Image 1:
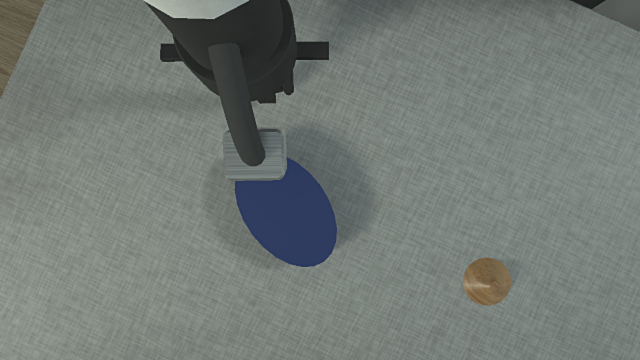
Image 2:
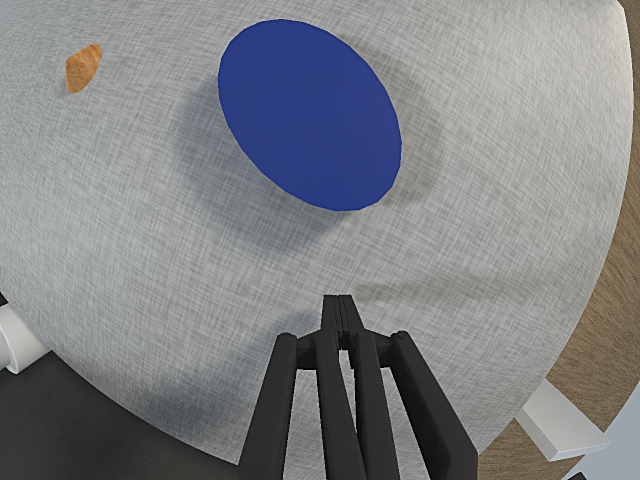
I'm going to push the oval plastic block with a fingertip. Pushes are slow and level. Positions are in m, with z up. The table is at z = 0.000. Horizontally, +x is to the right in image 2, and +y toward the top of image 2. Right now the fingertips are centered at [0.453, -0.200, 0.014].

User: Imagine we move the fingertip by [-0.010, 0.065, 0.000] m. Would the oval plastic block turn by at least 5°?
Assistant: No

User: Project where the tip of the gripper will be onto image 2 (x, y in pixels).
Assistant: [318, 180]
